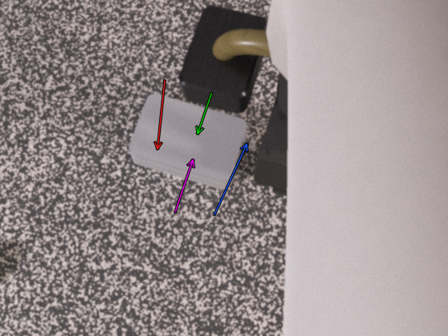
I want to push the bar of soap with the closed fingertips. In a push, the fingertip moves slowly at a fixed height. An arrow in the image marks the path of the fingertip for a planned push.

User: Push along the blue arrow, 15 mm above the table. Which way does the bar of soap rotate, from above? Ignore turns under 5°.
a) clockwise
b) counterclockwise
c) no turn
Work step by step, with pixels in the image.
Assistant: The push goes from [214, 214] to [246, 144].
In the image, it goes mostly up.
The center of mass is at [188, 141].
The push's line passes right of the center of mass.
Pushing up, right of the center of mass, turns it counterclockwise.
Answer: b
